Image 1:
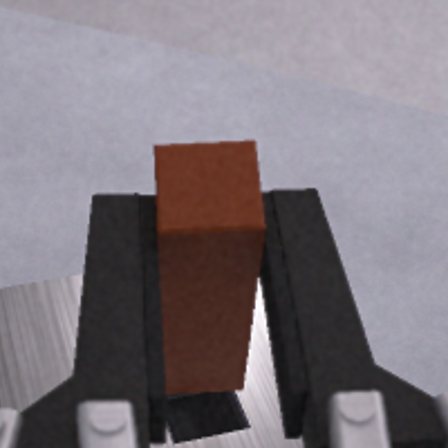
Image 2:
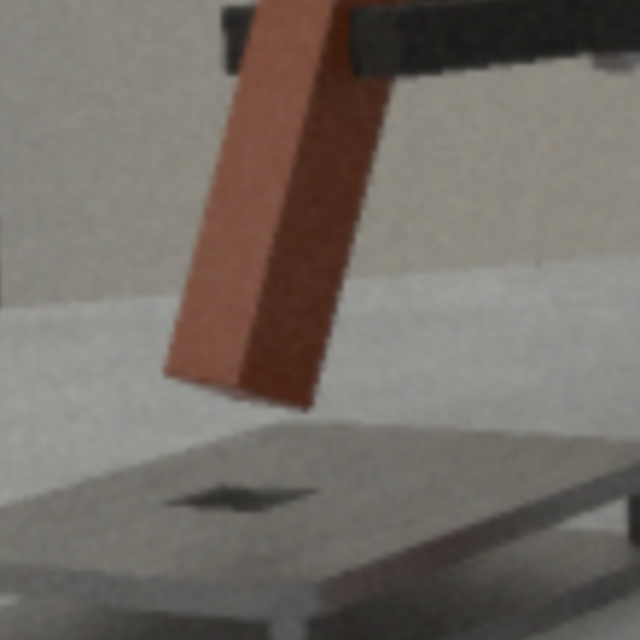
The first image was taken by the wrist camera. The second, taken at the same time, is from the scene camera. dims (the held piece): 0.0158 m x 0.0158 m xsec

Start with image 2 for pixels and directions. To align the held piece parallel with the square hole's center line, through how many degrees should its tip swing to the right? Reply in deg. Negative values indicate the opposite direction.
17.3
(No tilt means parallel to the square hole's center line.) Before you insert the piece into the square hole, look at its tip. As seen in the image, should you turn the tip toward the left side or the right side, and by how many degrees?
The right side, 17.3 degrees
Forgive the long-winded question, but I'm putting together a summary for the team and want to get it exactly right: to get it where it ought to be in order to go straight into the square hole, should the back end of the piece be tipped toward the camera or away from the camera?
Toward
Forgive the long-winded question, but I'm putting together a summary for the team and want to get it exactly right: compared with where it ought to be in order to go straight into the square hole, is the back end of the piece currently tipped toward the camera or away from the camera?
Away
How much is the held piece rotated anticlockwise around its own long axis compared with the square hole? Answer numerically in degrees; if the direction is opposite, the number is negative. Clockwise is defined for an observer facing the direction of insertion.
-12.7
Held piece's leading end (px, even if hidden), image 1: (202, 357)
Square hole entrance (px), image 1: (201, 407)
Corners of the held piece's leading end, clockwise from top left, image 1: (165, 326), (235, 323), (240, 388), (168, 392)
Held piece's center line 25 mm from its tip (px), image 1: (204, 306)
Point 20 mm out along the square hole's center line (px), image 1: (202, 341)
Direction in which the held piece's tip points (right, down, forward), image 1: [0.03, 0.51, 0.86]
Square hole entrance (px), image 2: (242, 497)
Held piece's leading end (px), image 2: (236, 394)
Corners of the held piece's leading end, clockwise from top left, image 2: (166, 377), (235, 388), (305, 412), (236, 400)
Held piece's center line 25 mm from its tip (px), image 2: (278, 229)
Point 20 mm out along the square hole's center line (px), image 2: (235, 362)
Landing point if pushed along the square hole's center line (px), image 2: (242, 497)
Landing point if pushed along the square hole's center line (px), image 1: (200, 406)
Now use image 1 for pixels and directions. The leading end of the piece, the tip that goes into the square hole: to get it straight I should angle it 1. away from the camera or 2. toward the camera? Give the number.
2
